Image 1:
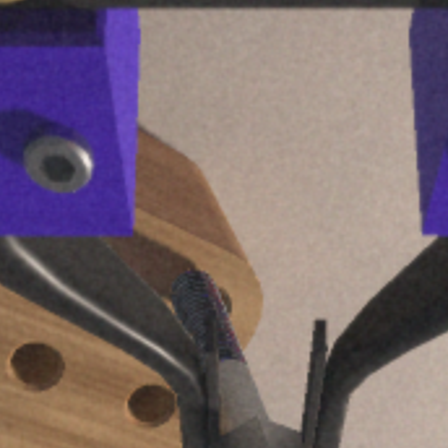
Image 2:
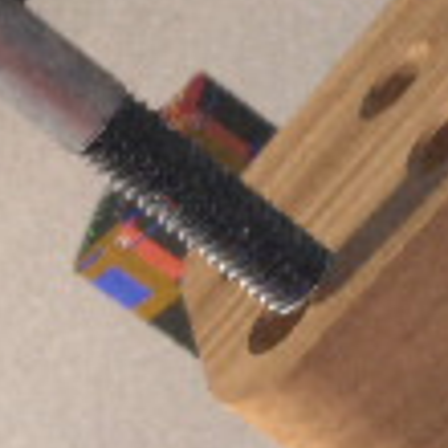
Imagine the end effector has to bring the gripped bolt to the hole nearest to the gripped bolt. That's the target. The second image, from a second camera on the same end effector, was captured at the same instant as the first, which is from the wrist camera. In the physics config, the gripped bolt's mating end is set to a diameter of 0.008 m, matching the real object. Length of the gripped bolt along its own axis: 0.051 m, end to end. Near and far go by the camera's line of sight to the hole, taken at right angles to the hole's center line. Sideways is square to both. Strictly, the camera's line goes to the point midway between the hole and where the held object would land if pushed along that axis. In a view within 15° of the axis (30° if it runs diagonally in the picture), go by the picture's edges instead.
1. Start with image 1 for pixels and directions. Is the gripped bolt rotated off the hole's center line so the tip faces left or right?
right
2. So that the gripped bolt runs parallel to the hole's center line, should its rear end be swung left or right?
right
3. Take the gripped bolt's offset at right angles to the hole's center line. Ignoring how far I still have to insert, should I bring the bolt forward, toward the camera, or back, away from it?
I should bring it back.
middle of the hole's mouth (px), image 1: (203, 310)
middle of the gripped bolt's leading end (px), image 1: (192, 290)
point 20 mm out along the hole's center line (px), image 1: (234, 379)
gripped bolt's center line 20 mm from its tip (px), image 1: (218, 361)
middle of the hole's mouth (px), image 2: (281, 313)
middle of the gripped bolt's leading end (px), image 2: (304, 283)
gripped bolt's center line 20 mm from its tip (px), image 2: (143, 155)
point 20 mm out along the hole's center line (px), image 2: (121, 197)
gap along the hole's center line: 0.0015 m
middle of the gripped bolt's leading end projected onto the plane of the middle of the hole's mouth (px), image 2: (316, 291)
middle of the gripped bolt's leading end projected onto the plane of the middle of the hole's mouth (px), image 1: (190, 286)
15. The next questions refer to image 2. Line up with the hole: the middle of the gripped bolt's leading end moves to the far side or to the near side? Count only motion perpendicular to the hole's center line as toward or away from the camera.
far side
